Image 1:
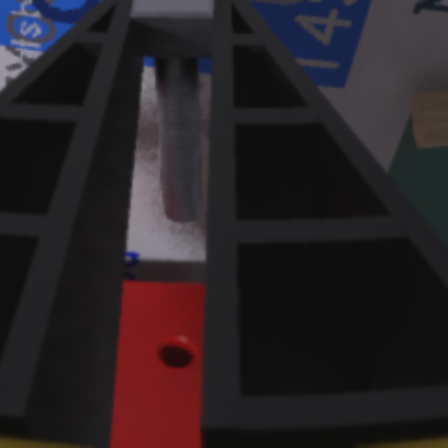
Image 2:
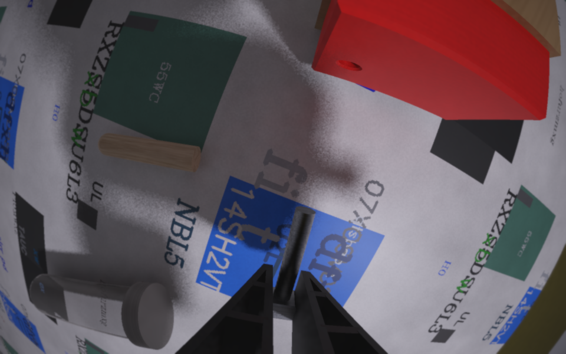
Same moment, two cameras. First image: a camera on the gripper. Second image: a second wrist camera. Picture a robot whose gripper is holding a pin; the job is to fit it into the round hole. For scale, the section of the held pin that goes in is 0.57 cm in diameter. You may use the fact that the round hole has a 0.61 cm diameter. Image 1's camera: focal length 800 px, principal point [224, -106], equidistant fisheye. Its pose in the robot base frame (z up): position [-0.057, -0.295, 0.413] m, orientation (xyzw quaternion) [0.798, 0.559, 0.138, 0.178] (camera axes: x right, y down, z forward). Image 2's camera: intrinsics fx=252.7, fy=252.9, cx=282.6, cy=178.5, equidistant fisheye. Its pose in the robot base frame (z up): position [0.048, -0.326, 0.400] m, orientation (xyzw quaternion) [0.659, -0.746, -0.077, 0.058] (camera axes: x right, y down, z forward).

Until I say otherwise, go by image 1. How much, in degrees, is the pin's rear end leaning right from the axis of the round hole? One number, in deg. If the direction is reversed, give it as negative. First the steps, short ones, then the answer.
Tip at [182, 208]
30 mm back along its center line: [175, 44]
If it were straight, that would be at [185, 48]
The difference has a component of 10.0 px left
At about 8.05 px/mm, that's 10.0 / 8.05 = 1.2 mm
Its rear end leans asin(1.2 / 30) = 2° that way, so its tip points right
So: -2
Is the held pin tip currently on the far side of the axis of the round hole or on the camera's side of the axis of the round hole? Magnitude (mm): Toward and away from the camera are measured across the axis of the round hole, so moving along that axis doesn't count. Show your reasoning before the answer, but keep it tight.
Image 1: tip at [182, 208], round hole at [177, 352]
Image 2: tip at [305, 210], round hole at [348, 65]
Let g be the gap along the axis, d the offset away from image 1's camera, and s the offset to the right in image 1
s ≈ 0.7 mm
In image 1 it looks 21.4 mm out along the axis: 0.52 g + 0.86 d = 21.4
In image 2 it looks 39.5 mm out along the axis: 0.95 g + 0.3 d - 0.05 s = 39.5
Solving: g = 41.7 mm, d = -0.3 mm
So: camera's side, 0.3 mm
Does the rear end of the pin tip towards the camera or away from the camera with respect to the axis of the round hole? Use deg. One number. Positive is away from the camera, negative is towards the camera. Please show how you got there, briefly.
Tip at [182, 208]
30 mm back along its center line: [175, 44]
If it were straight, that would be at [185, 48]
The difference has a component of 4.1 px away from the camera
At about 4.8 px/mm, that's 4.1 / 4.8 = 0.9 mm
Its rear end leans asin(0.9 / 30) = 2° that way, so its tip points towards the camera
So: 2
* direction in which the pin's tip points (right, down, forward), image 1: [0.00, 0.91, 0.41]
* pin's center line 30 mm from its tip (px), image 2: [282, 293]
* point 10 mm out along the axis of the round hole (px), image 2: [340, 99]
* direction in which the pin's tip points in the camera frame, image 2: [0.22, -0.95, -0.22]
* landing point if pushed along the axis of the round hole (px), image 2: [346, 64]
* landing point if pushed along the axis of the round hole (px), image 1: [181, 353]
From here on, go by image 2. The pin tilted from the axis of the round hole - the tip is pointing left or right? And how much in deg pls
left, 2 deg
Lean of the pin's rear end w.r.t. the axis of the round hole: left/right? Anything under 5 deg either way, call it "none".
none
